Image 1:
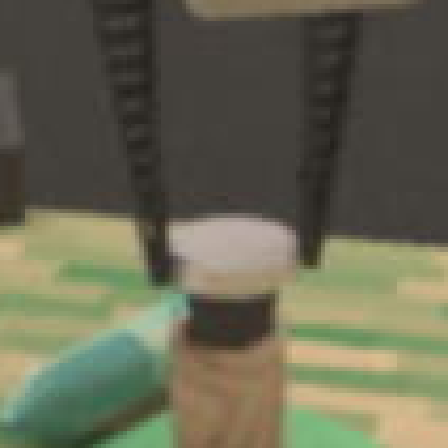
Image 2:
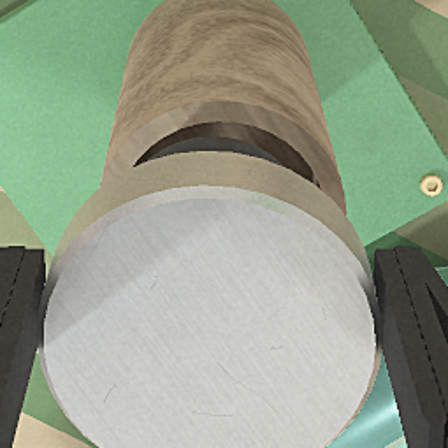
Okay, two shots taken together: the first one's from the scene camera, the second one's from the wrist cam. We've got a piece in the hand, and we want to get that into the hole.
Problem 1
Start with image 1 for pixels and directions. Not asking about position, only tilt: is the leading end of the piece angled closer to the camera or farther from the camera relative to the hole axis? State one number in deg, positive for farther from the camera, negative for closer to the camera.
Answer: -1.3

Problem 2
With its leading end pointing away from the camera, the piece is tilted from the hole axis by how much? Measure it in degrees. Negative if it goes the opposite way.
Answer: -1.3

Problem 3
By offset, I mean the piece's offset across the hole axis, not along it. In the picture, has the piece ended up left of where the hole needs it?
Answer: No

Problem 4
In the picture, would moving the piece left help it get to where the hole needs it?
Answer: Yes
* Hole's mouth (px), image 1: [228, 327]
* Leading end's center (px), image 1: [232, 323]
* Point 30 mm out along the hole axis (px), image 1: [226, 237]
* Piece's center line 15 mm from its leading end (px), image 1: [232, 278]
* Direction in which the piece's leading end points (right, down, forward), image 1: [-0.04, 0.95, 0.31]
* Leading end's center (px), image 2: [213, 220]
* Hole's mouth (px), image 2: [221, 217]
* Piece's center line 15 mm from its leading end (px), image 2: [211, 284]
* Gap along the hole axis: 1.5 mm
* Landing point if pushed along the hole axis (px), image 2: [213, 214]
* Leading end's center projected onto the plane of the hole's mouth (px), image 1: [232, 327]

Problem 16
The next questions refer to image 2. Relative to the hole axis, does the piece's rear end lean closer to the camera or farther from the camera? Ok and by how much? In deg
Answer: 1.0 degrees farther

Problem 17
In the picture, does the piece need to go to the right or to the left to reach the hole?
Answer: It needs to go to the right.

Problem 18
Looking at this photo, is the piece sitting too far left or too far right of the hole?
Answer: It's sitting too far left.
